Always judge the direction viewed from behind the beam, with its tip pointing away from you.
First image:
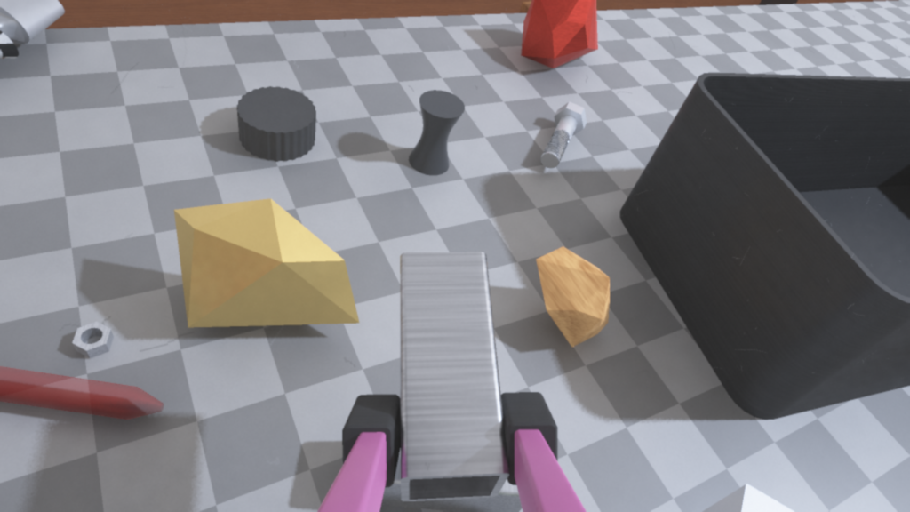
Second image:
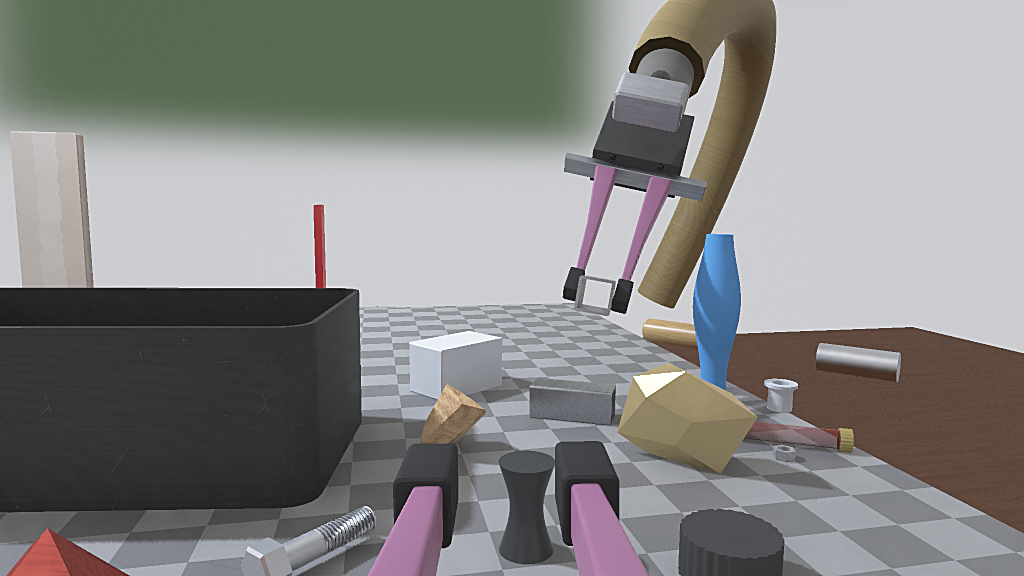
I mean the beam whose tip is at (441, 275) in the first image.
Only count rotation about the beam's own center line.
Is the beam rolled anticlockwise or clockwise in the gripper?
Clockwise
